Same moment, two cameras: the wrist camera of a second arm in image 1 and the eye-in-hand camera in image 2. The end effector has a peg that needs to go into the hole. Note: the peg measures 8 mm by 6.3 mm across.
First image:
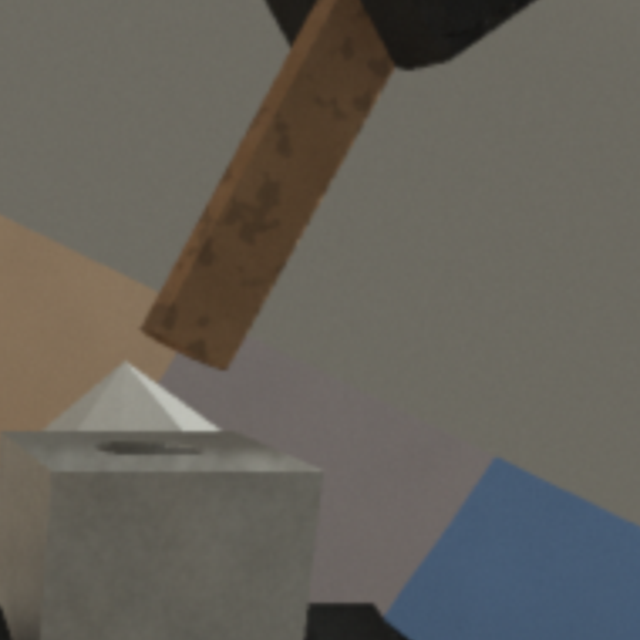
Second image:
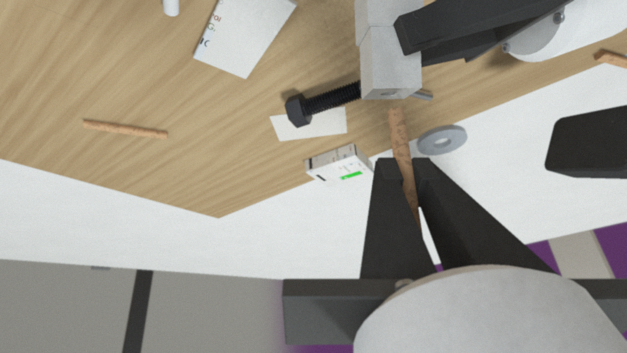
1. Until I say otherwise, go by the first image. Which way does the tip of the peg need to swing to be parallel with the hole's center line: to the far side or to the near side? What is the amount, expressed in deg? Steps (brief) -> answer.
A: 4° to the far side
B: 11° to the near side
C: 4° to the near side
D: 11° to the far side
If it were straight, the peg would be seen about 85° from end-on
It's seen about 96° from end-on
Its tail end leans 96 - 85 = 11° to the far side, so its tip points to the near side
So: D
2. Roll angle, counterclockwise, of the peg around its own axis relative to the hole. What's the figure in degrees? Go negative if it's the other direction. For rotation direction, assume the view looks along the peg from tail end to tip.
-3
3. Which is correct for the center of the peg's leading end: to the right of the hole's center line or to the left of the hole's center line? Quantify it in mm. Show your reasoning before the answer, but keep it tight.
Tip at [183, 349], hole at [149, 448]
Gap along the axis ≈ 8.7 mm
Pushed straight in, it lands at [174, 453]
Its miss has a component of 25.3 px right
Scale that way ≈ 12.08 px/mm
Offset = 25.3 / 12.08 = 2.1 mm
So: 2.1 mm right
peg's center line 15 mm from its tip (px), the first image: [274, 182]
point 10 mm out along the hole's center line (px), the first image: [159, 331]
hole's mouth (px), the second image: [389, 94]
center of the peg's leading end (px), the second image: [396, 112]
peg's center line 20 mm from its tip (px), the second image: [401, 149]
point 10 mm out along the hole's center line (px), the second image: [390, 115]
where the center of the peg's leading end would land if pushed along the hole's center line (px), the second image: [395, 93]
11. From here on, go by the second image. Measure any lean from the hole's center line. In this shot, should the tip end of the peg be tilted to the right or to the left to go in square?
It should be tilted to the right.
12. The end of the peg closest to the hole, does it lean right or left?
It leans left.
